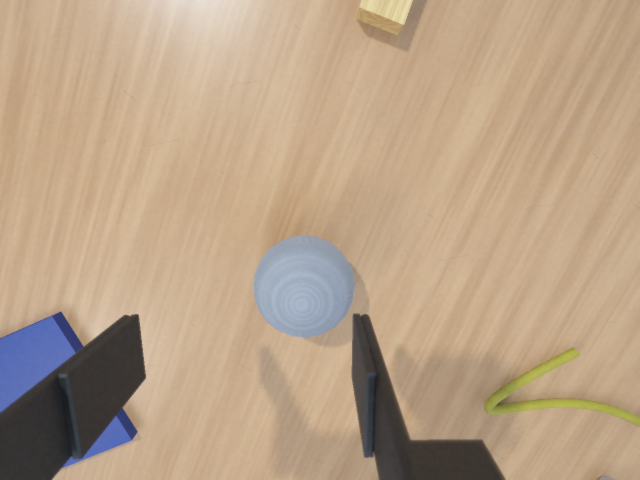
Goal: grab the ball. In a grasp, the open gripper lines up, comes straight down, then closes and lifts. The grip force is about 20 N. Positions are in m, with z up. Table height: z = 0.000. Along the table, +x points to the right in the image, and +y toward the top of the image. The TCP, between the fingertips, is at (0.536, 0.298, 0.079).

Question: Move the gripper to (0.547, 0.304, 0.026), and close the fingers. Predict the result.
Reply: It's held firmly, and lifts cleanly.
